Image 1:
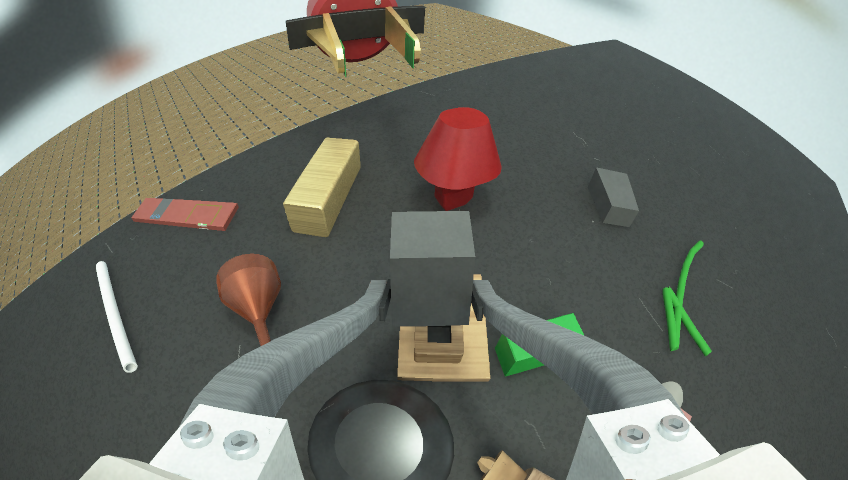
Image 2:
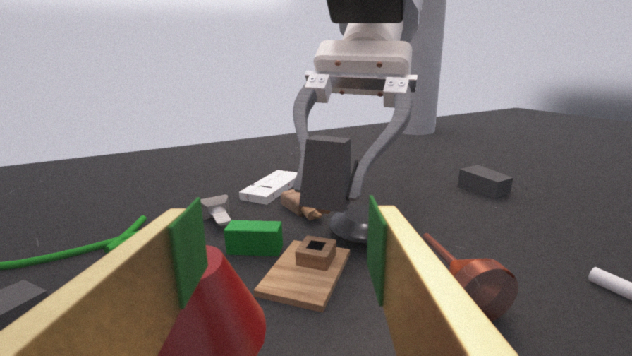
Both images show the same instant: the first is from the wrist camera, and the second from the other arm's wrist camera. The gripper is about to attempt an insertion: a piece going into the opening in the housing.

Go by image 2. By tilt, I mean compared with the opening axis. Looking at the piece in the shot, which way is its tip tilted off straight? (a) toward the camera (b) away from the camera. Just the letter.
a

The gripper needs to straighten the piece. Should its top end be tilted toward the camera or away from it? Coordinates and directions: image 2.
toward

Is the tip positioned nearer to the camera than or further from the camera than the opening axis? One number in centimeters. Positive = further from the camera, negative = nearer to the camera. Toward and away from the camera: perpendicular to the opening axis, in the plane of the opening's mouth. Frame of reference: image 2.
0.0

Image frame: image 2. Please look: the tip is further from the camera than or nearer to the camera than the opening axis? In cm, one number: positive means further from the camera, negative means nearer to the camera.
0.0

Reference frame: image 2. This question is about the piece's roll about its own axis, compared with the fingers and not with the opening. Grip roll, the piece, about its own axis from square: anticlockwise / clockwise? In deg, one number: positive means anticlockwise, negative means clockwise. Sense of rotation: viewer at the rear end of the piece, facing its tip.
1

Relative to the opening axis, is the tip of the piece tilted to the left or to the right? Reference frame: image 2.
left

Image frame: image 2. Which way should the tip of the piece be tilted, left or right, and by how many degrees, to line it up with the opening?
Right, 4 degrees

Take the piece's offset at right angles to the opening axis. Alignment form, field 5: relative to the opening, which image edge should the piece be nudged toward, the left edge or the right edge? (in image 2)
Left edge

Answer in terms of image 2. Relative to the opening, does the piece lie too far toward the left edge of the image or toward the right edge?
It lies too far toward the right edge.

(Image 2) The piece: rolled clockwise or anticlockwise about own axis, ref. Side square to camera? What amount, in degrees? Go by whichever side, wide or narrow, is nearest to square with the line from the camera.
Can't tell exactly from this view: probably between 39° clockwise and 11° clockwise. I'd look again from closer, or from another side.
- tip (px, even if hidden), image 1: (429, 307)
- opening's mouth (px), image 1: (439, 332)
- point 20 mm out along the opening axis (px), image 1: (443, 311)
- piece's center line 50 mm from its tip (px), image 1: (431, 234)
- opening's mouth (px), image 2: (316, 245)
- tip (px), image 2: (324, 211)
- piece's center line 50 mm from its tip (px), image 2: (328, 139)
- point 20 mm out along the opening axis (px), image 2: (315, 220)
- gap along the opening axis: 2.6 cm
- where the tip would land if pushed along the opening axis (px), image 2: (325, 245)
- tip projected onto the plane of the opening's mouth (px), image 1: (426, 335)

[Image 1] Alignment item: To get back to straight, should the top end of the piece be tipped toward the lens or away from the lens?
The top end should be tipped 4° away from the lens.

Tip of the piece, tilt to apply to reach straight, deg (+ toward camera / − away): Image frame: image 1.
4°
